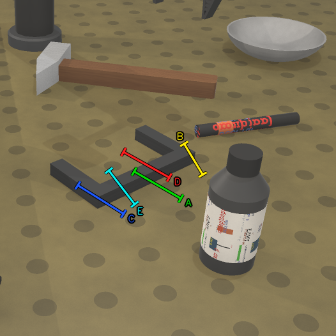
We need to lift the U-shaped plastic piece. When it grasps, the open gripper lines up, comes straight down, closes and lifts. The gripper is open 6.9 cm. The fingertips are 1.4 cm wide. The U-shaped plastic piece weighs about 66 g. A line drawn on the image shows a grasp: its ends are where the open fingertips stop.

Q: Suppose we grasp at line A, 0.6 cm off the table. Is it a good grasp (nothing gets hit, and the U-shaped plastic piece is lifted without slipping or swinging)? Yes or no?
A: Yes
